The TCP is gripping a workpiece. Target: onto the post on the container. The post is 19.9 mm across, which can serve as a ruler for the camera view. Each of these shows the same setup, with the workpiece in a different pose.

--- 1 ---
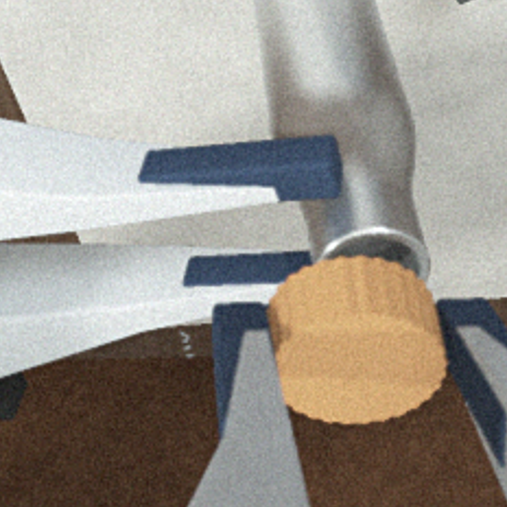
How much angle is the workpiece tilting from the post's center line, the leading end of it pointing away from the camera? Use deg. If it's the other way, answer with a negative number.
-2
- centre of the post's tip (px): x=372, y=273

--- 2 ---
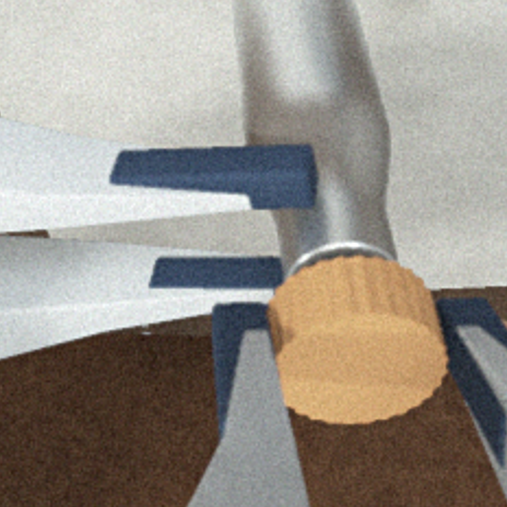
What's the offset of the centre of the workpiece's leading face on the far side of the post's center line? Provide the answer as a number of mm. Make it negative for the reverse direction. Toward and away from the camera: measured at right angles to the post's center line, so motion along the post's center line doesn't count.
-0.1
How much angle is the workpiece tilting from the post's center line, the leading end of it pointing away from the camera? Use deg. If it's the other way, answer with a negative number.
0
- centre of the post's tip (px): x=343, y=286

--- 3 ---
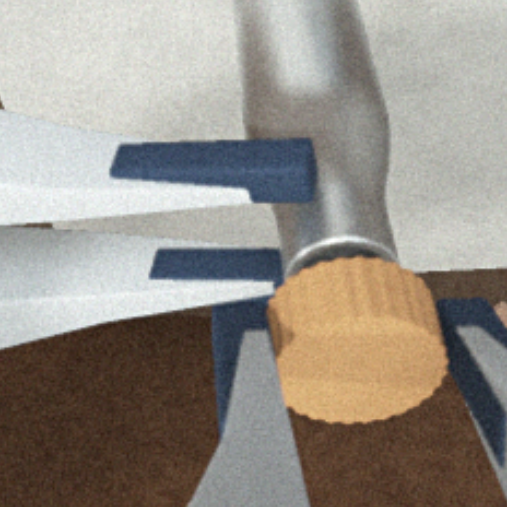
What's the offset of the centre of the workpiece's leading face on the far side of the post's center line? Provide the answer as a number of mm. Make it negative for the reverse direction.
0.0
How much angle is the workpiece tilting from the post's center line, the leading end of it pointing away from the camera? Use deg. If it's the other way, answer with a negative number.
0
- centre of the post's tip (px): x=342, y=279

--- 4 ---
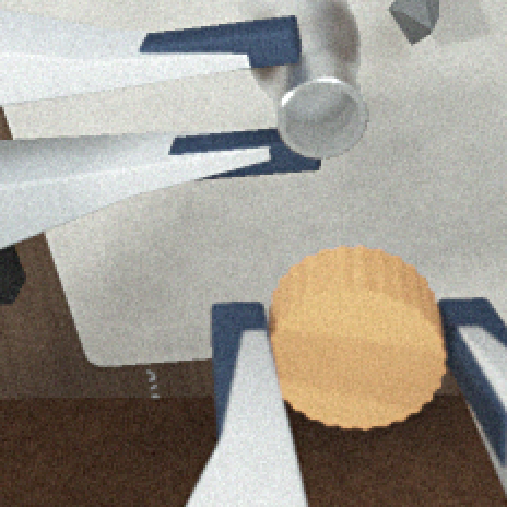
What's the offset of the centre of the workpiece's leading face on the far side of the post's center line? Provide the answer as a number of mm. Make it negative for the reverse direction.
1.8
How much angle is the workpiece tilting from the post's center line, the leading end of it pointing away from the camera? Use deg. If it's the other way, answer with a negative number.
4
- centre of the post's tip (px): x=322, y=120
